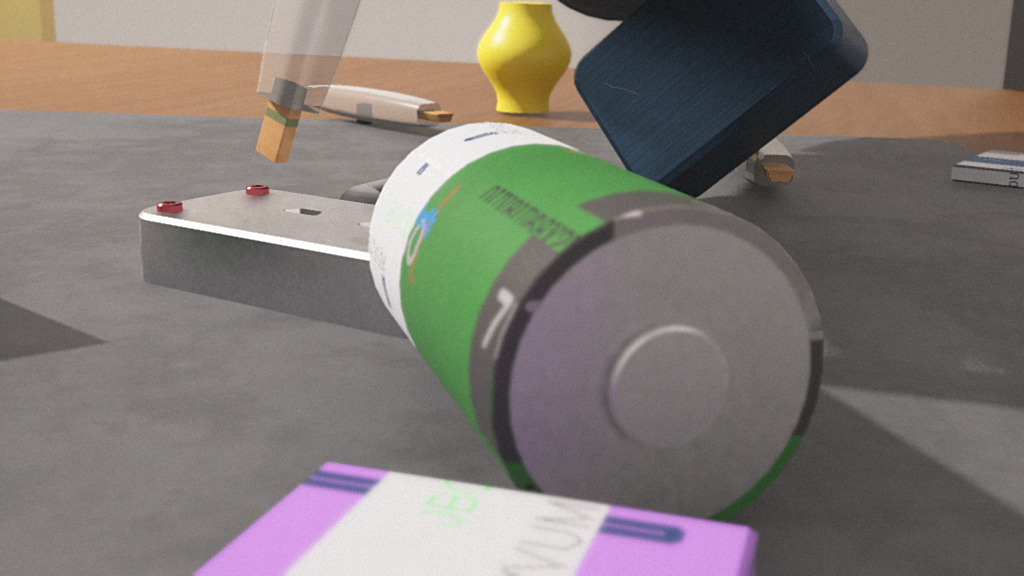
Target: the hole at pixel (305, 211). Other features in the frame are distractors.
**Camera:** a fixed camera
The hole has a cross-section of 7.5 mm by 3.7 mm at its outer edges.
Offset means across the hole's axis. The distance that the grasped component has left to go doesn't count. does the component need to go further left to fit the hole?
no
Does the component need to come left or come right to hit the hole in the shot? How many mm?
Right, 5.1 mm
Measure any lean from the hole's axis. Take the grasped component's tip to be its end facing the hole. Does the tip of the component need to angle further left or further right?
Further right
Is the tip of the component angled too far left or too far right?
Too far left
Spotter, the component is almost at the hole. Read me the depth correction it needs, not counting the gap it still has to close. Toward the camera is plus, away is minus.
-15.6 mm
